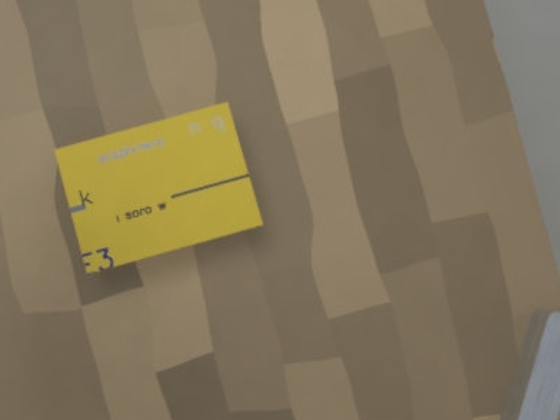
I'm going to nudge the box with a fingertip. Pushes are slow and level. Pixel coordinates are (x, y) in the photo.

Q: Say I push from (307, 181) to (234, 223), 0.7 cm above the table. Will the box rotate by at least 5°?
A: Yes
